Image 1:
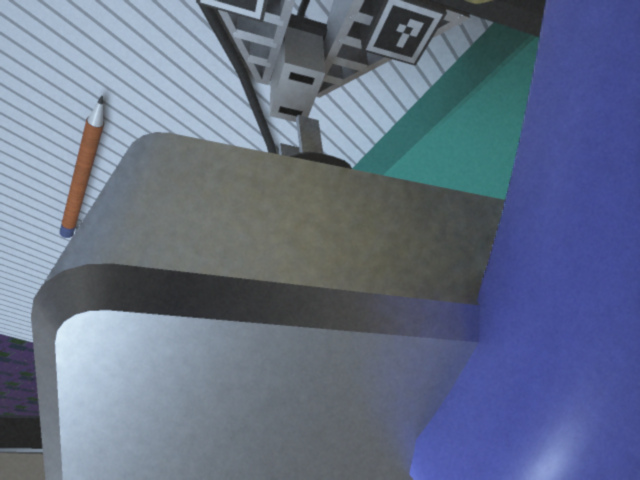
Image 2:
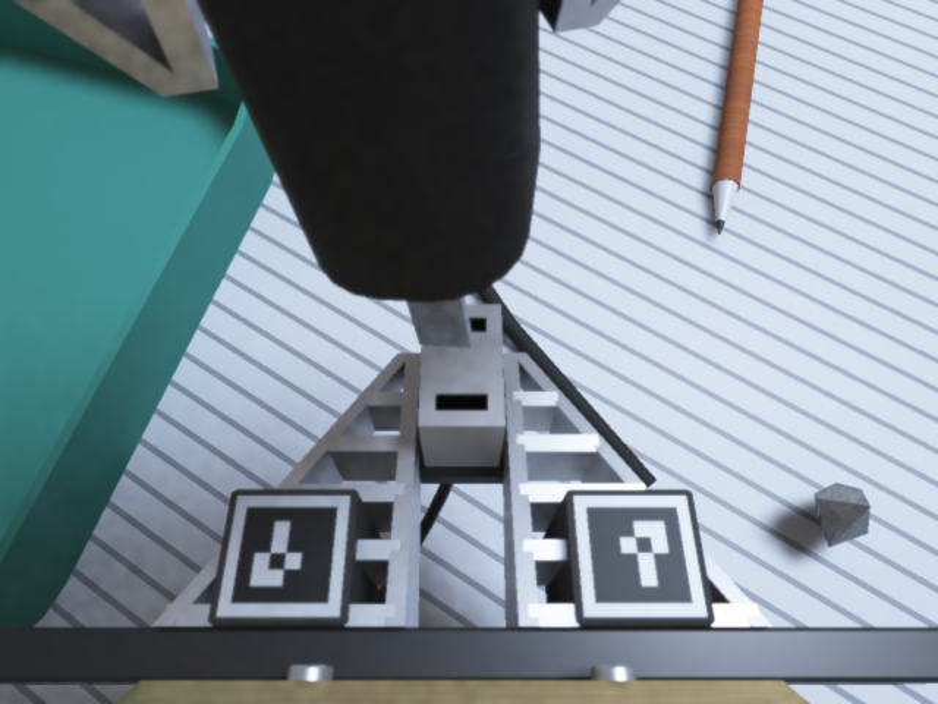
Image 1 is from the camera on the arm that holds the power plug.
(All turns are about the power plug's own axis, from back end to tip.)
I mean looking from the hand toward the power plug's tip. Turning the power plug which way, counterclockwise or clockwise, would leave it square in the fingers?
Counterclockwise
